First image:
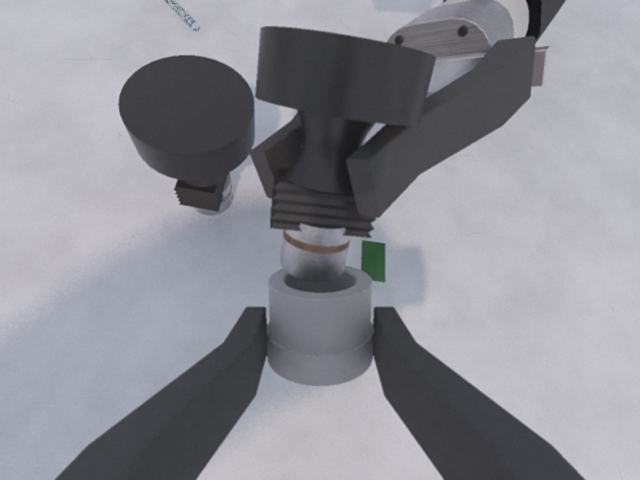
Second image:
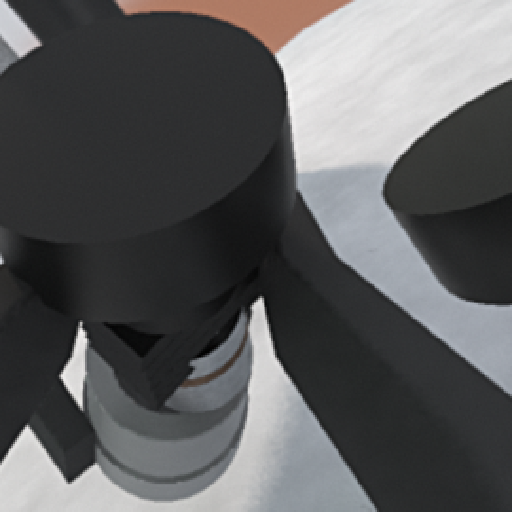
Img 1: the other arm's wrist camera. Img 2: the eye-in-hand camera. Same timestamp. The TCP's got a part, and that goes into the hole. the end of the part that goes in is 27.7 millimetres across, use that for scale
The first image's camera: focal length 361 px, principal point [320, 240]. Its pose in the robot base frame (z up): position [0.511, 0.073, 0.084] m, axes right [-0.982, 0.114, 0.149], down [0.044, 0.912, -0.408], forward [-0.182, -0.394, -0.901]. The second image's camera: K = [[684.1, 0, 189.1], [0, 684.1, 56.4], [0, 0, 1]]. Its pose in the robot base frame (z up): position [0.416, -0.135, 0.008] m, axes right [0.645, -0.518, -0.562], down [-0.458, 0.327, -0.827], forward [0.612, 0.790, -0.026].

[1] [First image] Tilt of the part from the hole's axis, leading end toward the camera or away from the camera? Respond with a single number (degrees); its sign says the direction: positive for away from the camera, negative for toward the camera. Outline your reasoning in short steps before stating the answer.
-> If it were straight, the part would be seen about 72° from end-on
It's seen about 61° from end-on
Its rear end leans 72 - 61 = 11° toward the camera, so its leading end points away from the camera
=> 11
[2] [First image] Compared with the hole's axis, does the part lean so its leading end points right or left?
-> Left
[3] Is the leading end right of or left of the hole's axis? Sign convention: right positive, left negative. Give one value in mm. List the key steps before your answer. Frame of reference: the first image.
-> Leading end at [311, 265], hole at [320, 278]
Gap along the axis ≈ 3.1 mm
Pushed straight in, it lands at [311, 272]
Its miss has a component of 8.4 px left
Scale that way ≈ 2.37 px/mm
Offset = 8.4 / 2.37 = 3.5 mm
=> -3.5
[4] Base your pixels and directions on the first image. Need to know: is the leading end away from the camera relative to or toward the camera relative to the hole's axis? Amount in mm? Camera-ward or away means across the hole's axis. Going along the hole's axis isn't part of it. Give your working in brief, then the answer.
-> The first image: leading end at [311, 265], hole at [320, 278]
The second image: leading end at [198, 358], hole at [169, 351]
Let g be the gap along the axis, d the offset away from the first image's camera, and s the offset to the right in the first image
s ≈ -3.6 mm
In the first image it looks 5.3 mm out along the axis: 0.94 g + 0.35 d = 5.3
In the second image it looks -0.9 mm out along the axis: 0.45 g - 0.65 d - 0.61 s = -0.9
Solving: g = 3.1 mm, d = 6.9 mm
=> Away, 6.9 mm
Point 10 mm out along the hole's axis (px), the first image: [320, 255]
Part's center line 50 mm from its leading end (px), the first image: [331, 148]
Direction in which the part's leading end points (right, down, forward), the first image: [-0.15, 0.90, 0.41]
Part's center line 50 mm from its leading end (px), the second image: [159, 231]
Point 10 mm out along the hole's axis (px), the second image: [171, 331]
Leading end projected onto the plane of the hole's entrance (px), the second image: [197, 364]
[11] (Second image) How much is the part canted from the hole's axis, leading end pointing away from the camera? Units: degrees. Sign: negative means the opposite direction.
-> -1
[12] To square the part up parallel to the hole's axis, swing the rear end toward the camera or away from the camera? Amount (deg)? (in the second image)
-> Toward, 1°
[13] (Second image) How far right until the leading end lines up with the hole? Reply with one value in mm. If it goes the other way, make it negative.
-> -7.4
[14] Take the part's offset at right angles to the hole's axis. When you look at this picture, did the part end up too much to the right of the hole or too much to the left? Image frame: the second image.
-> right
